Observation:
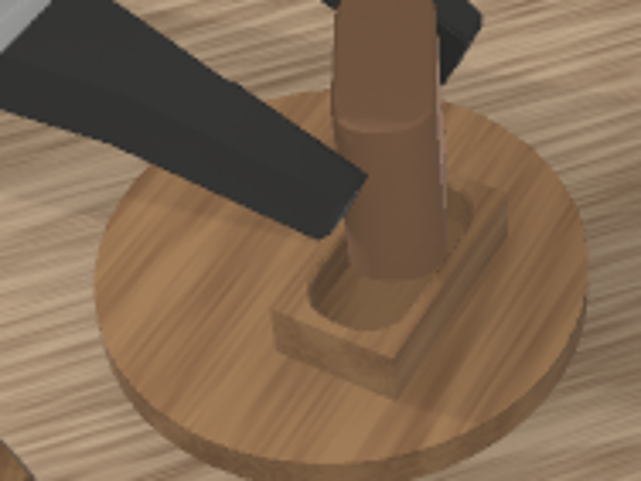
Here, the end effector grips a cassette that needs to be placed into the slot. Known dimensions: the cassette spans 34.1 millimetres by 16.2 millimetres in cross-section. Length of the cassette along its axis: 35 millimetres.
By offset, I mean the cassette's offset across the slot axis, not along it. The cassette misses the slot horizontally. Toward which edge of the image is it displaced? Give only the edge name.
right

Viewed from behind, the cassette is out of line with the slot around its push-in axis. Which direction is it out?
Counterclockwise

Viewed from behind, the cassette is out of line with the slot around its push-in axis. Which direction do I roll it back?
Clockwise

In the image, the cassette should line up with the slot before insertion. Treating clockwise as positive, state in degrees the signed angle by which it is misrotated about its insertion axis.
-28.4°

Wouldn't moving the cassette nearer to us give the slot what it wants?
Yes

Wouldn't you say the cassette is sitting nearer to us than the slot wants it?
No

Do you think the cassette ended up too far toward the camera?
No

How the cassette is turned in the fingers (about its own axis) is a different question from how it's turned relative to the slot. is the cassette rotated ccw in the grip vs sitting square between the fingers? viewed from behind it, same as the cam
yes

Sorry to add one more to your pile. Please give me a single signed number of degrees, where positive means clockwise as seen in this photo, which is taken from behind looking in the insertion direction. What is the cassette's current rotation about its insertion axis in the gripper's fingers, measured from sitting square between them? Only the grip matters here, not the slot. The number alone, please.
-28.4
